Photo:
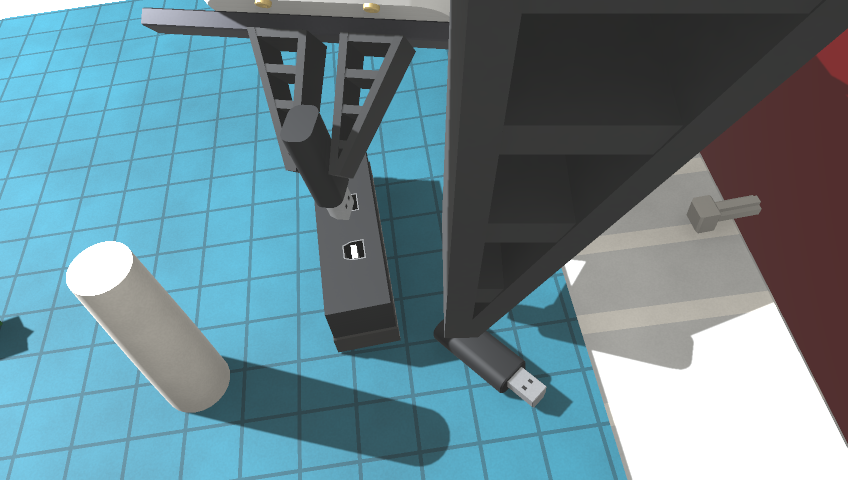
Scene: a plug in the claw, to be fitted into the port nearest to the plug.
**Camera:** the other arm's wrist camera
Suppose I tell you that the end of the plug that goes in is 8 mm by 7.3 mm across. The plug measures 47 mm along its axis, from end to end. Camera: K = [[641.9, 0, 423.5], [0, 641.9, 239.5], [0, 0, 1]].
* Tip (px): [342, 210]
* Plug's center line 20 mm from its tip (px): [325, 177]
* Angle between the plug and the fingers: 58°
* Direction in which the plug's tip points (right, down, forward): [0.17, 0.52, 0.84]
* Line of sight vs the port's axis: 37°
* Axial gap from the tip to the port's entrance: 2.56 cm
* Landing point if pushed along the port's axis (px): [354, 251]
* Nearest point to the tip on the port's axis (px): [341, 208]
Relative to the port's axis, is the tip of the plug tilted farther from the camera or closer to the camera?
Farther
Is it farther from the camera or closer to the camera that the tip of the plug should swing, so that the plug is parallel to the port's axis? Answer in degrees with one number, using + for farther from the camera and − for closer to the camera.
-3
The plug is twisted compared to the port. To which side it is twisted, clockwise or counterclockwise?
Clockwise
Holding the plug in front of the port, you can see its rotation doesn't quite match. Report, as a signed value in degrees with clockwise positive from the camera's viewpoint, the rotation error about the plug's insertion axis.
+21 degrees
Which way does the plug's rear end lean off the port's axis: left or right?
Left
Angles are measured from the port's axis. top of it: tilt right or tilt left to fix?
right
